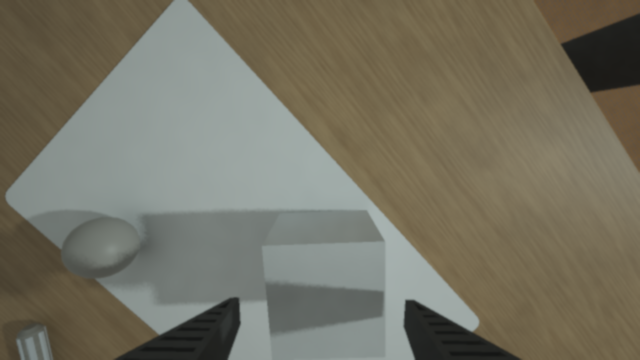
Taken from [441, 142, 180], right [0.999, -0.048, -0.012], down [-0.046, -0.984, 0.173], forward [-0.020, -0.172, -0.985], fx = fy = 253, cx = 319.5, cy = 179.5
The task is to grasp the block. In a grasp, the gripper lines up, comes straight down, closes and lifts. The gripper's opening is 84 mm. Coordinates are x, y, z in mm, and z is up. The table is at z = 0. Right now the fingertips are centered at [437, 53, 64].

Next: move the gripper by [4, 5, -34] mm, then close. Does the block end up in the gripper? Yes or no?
Yes

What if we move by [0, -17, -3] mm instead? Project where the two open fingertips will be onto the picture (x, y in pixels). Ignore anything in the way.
[245, 335] and [402, 337]

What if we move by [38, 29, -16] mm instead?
[312, 242] and [465, 243]

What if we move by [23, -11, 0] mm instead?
[286, 328] and [449, 330]

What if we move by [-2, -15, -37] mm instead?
[257, 293] and [383, 294]

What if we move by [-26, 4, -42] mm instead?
[222, 264] and [346, 265]

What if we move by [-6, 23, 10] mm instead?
[215, 280] and [399, 282]

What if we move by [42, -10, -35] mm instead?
[322, 285] and [451, 287]
